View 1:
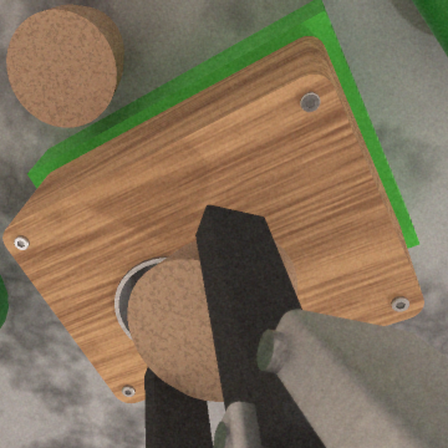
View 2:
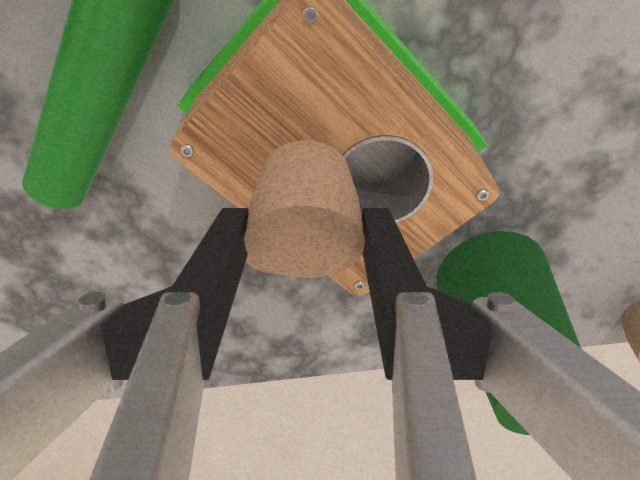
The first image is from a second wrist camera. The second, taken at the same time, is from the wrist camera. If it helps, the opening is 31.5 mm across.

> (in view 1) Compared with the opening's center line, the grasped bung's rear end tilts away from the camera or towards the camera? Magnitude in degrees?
3° towards
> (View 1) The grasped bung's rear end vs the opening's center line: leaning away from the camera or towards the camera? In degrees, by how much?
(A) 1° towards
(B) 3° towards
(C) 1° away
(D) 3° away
B
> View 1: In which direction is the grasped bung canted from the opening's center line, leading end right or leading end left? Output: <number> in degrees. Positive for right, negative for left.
+17
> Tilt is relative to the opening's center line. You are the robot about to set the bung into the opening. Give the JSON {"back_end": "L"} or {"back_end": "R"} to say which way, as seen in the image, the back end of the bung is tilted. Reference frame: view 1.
{"back_end": "L"}
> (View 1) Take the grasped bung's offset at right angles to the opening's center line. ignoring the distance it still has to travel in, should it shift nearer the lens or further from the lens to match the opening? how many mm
further from the lens, 23 mm
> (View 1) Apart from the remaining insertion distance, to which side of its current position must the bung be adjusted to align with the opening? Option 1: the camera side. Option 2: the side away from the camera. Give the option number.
2
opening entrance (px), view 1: (174,311)
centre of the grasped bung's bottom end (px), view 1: (243,278)
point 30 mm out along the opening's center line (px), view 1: (156,382)
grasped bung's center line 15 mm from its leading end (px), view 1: (220,306)
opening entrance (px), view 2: (382,183)
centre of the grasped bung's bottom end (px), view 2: (306,172)
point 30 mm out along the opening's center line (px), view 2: (392,235)
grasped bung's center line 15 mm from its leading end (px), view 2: (305,210)
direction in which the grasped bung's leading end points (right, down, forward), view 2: [0.00, -0.80, 0.60]
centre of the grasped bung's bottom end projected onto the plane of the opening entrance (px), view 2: (307,152)
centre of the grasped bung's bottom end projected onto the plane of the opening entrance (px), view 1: (246,250)
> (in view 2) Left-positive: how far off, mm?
24 mm
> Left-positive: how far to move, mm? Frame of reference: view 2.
-24 mm
